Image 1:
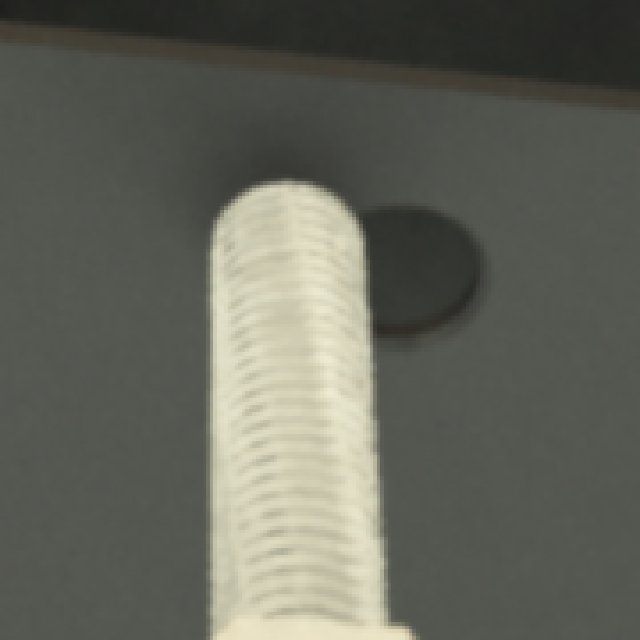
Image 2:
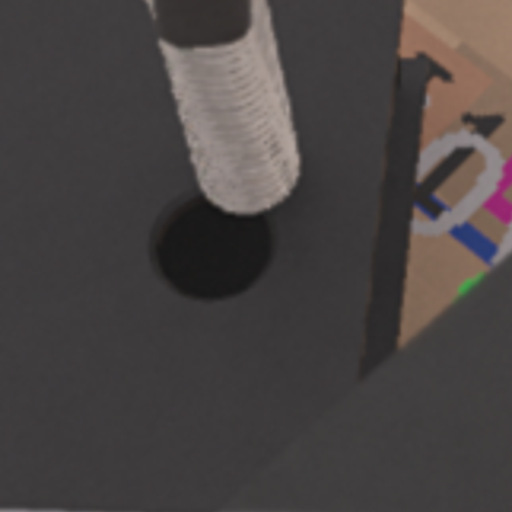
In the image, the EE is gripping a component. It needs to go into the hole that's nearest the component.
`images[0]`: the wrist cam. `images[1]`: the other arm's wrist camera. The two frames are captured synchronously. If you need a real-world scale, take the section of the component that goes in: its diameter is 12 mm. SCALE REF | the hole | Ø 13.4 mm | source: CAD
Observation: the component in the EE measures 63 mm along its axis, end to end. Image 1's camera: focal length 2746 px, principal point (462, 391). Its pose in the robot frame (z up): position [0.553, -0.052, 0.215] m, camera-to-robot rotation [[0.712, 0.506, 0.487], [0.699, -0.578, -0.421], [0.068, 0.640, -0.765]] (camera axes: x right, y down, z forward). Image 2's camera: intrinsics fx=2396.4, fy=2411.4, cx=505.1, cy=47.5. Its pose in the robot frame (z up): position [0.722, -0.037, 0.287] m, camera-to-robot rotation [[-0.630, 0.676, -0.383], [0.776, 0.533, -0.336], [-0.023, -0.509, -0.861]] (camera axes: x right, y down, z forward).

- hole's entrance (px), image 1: (398, 280)
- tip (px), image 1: (287, 240)
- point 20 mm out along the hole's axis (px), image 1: (411, 442)
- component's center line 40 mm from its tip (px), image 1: (298, 592)
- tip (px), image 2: (249, 169)
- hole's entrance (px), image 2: (213, 241)
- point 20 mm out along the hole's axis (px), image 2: (189, 159)
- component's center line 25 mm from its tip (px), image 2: (222, 61)
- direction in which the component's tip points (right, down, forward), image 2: [0.02, 0.51, 0.86]
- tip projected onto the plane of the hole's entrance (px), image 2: (249, 170)
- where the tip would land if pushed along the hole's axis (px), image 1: (287, 239)
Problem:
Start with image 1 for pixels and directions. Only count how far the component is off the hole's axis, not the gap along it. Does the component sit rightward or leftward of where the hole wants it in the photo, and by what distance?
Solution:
Leftward, 8.7 mm
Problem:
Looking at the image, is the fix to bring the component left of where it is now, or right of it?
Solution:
The fix is to bring it right.
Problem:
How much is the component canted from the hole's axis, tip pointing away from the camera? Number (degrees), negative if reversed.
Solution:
0
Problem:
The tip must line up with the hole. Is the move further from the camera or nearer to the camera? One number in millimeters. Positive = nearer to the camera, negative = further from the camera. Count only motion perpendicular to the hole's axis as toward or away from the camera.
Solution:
-4.7
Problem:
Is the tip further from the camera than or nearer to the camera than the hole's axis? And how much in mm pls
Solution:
nearer, 4.7 mm
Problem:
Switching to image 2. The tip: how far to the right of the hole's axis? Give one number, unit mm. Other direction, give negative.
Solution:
6.1
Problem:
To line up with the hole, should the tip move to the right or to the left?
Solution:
left
